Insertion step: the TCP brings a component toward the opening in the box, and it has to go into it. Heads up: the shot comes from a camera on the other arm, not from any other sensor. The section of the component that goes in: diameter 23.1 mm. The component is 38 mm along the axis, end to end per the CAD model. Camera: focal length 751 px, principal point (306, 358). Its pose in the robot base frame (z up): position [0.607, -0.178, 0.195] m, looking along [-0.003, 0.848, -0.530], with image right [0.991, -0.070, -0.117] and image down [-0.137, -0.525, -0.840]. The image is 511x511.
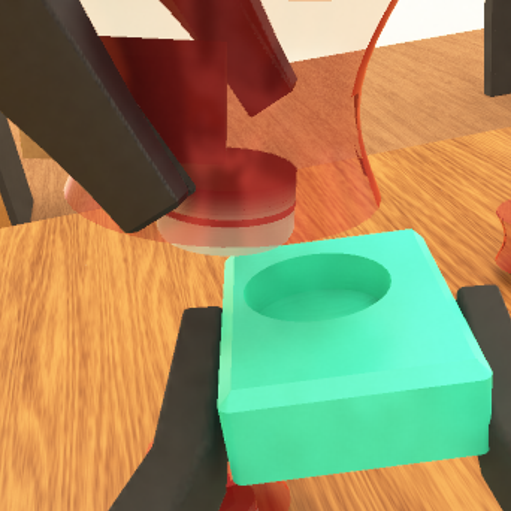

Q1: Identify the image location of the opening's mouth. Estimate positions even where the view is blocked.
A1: (316, 284)

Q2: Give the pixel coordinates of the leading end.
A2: (226, 229)

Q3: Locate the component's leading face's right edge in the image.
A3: (290, 230)

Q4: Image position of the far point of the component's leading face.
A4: (225, 207)

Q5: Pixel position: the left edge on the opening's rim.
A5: (243, 295)

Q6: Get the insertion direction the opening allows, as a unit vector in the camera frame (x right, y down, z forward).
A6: [0.11, 0.84, 0.53]

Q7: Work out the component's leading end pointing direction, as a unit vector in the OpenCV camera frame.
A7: [-0.06, 0.85, 0.52]

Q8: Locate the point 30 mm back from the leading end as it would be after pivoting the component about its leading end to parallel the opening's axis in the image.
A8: (192, 41)

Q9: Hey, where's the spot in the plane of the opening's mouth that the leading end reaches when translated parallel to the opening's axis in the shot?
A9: (237, 292)

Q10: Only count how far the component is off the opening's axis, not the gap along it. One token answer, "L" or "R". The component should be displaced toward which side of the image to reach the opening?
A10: R

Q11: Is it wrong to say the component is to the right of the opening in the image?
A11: Yes

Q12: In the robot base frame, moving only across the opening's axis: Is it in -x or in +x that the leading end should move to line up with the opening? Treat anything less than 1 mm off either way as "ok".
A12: +x

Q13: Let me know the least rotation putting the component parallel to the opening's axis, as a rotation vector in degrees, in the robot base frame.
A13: [0, -9, 0]

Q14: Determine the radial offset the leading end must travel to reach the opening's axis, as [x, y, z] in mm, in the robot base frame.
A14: [14.2, -0.9, -0.1]

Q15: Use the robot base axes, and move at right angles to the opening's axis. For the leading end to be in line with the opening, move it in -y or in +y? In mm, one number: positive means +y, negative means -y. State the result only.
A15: -1

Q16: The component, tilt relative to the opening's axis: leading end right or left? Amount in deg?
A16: Left, 9.4°

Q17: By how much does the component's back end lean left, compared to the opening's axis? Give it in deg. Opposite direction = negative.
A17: -9.4

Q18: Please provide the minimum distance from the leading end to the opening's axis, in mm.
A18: 14 mm
